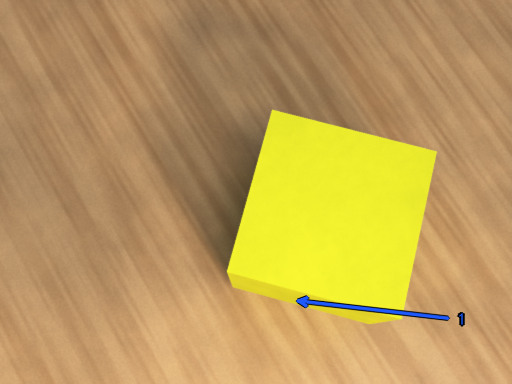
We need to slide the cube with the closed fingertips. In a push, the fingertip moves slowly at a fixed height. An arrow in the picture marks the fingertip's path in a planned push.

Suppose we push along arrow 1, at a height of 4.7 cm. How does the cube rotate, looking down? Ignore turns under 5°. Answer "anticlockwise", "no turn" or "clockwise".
clockwise
